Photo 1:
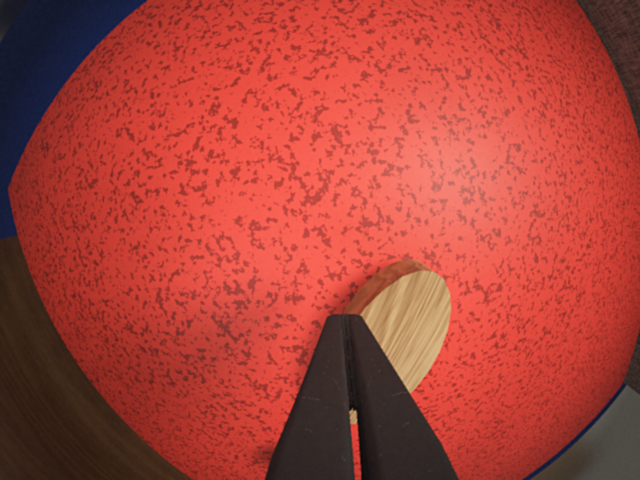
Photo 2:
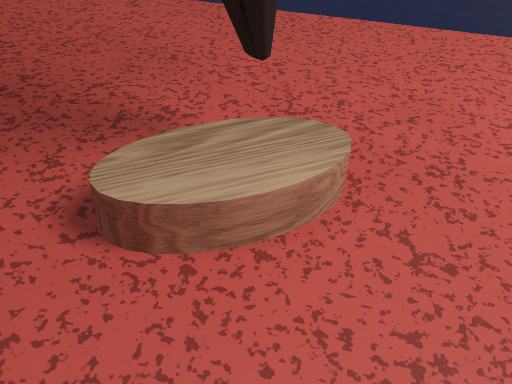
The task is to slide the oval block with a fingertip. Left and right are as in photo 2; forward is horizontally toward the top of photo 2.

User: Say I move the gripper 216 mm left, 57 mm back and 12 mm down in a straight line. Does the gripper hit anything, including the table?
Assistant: No.
